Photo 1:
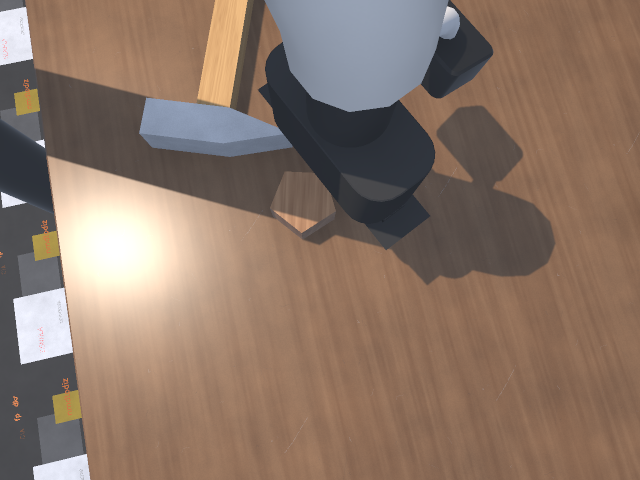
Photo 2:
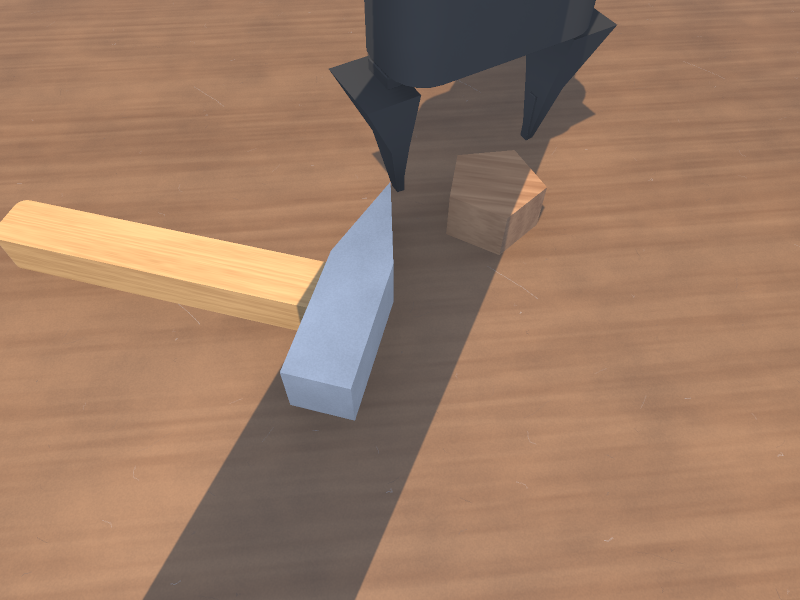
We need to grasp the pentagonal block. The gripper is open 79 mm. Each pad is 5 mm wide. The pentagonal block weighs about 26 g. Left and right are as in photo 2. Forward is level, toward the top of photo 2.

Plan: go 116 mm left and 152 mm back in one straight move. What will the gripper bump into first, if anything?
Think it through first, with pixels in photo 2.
Path of the gripper's tip: [464, 161] to [199, 419]
Height above the table: 15 mm to 15 mm
After 4 mm, a finger hits the hammer at [390, 182].
Answer: The hammer
